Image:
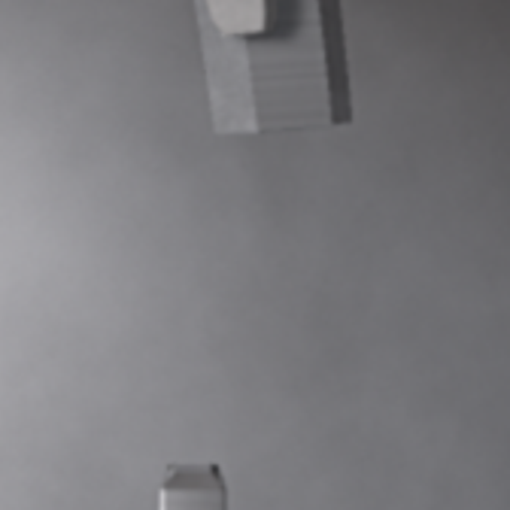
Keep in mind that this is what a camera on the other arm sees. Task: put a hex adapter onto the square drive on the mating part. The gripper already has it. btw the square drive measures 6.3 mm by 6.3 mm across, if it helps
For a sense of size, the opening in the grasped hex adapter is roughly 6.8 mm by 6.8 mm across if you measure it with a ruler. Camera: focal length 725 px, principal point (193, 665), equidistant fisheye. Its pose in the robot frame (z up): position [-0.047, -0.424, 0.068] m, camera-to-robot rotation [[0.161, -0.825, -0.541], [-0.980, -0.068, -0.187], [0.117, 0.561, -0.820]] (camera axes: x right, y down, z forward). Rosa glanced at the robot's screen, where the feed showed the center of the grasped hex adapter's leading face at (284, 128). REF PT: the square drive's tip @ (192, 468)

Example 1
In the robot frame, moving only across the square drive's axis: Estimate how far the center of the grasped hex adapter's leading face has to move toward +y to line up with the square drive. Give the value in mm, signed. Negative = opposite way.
8.8
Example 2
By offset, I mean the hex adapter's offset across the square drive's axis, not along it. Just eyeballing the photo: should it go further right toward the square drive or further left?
It should go further left.
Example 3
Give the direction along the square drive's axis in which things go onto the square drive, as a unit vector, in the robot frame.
[-0.98, -0.15, 0.13]
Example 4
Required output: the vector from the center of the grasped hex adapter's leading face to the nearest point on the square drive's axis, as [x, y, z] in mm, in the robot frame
[-1.4, 8.8, -0.1]
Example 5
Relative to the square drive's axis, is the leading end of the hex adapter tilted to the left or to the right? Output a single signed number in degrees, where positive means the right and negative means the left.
7
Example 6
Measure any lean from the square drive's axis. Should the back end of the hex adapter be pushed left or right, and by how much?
Right, 7°
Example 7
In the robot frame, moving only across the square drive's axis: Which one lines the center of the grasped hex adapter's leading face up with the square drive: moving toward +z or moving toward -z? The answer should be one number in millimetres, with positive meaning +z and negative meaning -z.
-0.1
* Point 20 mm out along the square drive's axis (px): (190, 263)
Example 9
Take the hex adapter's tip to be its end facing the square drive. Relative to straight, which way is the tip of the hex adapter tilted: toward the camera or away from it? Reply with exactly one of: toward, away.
away
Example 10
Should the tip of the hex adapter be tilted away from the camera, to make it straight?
No
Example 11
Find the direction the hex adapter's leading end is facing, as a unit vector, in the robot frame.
[-0.94, -0.31, -0.15]
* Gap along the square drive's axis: 34.0 mm
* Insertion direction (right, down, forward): [0.01, 0.89, 0.45]
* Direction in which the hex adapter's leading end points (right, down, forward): [0.14, 0.71, 0.69]
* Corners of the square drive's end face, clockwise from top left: (166, 463), (218, 463), (220, 473), (165, 473)
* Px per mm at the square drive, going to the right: 10.3
